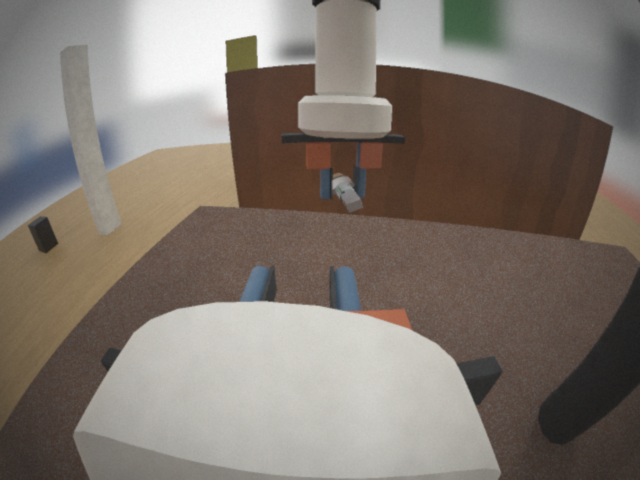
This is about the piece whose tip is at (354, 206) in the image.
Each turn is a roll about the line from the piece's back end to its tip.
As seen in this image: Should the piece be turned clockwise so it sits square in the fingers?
yes
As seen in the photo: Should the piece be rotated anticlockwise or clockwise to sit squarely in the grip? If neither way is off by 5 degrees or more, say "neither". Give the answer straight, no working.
clockwise
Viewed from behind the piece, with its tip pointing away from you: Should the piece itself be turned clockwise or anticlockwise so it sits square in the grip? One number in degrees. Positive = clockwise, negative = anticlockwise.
-20
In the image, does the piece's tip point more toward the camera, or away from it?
toward
